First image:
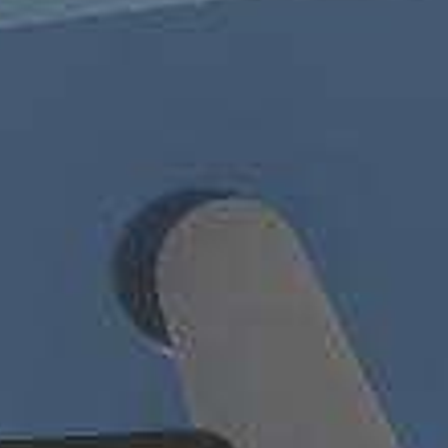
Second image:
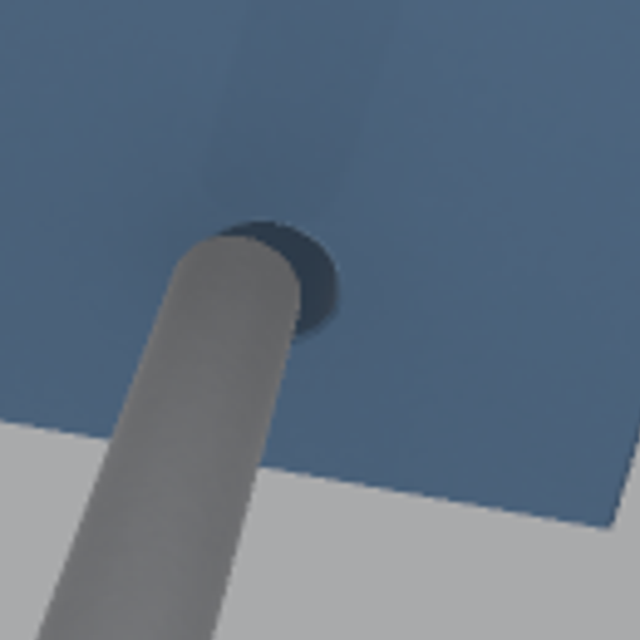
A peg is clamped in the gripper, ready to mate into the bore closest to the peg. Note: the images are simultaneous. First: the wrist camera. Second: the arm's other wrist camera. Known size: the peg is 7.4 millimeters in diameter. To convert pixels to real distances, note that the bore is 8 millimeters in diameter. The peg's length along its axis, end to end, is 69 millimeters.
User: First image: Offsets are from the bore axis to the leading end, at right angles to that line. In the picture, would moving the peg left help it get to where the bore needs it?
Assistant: Yes

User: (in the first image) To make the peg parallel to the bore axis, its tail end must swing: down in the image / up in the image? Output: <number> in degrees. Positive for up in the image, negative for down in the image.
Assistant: 3

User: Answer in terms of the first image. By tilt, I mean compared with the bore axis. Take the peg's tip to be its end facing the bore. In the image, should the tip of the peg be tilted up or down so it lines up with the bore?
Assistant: down

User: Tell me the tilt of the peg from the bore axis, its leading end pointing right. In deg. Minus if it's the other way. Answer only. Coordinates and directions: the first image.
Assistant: -1

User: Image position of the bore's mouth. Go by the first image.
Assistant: [195, 272]

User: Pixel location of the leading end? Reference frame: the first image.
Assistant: [229, 271]

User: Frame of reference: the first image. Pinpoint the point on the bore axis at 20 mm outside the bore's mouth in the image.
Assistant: [219, 345]

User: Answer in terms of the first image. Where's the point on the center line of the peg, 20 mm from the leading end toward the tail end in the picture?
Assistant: [267, 370]

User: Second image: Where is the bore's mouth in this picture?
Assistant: [267, 284]

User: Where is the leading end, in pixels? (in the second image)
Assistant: [235, 292]

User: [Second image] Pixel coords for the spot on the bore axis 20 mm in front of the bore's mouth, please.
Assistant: [208, 519]

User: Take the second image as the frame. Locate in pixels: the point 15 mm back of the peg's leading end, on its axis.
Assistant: [186, 449]

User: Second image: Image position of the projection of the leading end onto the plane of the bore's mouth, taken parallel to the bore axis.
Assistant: [239, 279]

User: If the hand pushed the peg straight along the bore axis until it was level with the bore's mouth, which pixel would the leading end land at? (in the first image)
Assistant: [227, 267]
